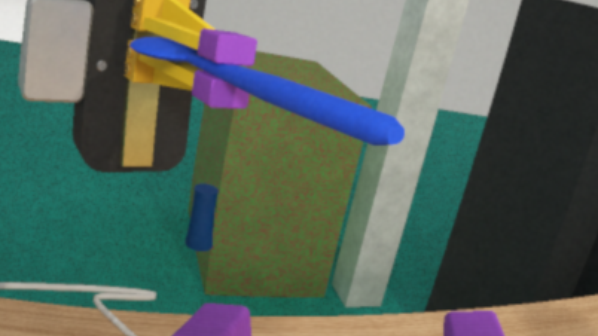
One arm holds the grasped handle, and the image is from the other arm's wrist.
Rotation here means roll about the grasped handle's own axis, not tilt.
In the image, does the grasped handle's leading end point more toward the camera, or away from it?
Toward
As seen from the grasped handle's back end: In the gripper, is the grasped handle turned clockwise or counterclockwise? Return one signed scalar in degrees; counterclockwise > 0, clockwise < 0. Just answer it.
-6
